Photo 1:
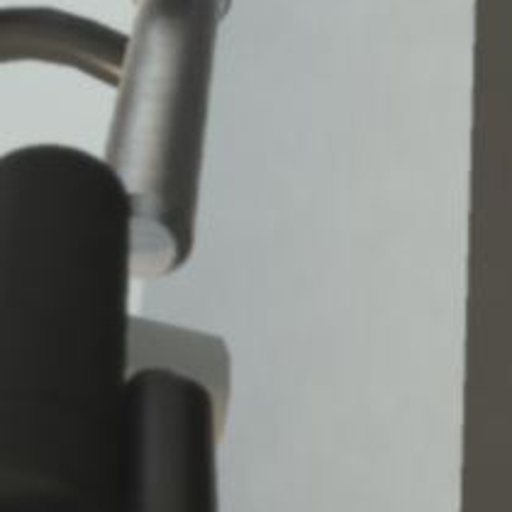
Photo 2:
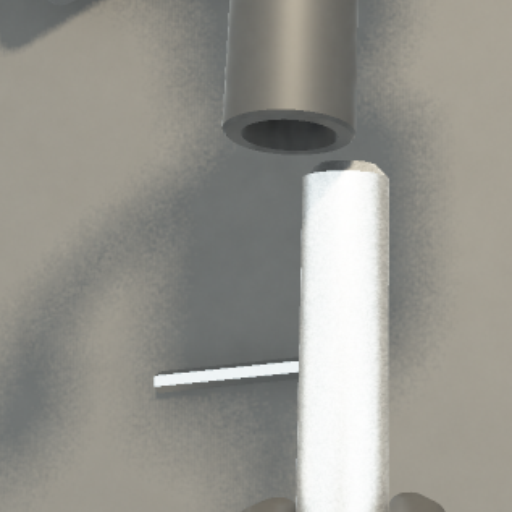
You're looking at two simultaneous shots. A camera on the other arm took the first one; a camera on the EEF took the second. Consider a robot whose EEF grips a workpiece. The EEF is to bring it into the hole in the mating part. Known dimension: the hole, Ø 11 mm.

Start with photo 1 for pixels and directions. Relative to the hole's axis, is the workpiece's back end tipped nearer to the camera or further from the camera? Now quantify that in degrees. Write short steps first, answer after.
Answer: Tip at x=137, y=247
30 mm back along its center line: x=166, y=77
If it were straight, that would be at x=141, y=78
The difference has a component of 3.1 px nearer to the camera
At about 7.27 px/mm, that's 3.1 / 7.27 = 0.4 mm
Its back end leans asin(0.4 / 30) = 1° that way, so its tip points further from the camera
=> 1 deg nearer
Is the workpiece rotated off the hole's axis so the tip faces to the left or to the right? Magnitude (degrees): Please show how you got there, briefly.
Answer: Tip at x=137, y=247
30 mm back along its center line: x=166, y=77
If it were straight, that would be at x=141, y=78
The difference has a component of 24.9 px to the right
At about 8.49 px/mm, that's 24.9 / 8.49 = 2.9 mm
Its back end leans asin(2.9 / 30) = 6° that way, so its tip points to the left
=> 6 deg left
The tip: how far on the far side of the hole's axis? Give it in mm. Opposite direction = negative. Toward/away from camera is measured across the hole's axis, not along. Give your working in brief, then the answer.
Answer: Photo 1: tip at x=137, y=247, hole at x=50, y=208
Photo 2: tip at x=346, y=166, hole at x=289, y=135
Let g be the gap along the axis, d the offset away from photo 1's camera, and s the offset to the right in photo 1
s ≈ 8.5 mm
In photo 1 it looks -2.8 mm out along the axis: 0.62 g - 0.78 d + 0.04 s = -2.8
In photo 2 it looks 3.4 mm out along the axis: 0.95 g - 0.08 d + 0.31 s = 3.4
Solving: g = 1.2 mm, d = 5.0 mm
=> 5.0
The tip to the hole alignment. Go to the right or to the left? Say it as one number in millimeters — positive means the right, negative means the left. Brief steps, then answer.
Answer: Tip at x=137, y=247, hole at x=50, y=208
Gap along the axis ≈ 1.3 mm
Pushed straight in, it lands at x=137, y=256
Its miss has a component of 89.9 px to the right
Scale that way ≈ 10.61 px/mm
Offset = 89.9 / 10.61 = 8.5 mm
=> -8.5
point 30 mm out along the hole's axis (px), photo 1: x=71, y=42
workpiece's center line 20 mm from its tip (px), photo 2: x=344, y=330
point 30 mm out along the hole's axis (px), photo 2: x=280, y=406
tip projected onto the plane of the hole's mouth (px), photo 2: x=346, y=156
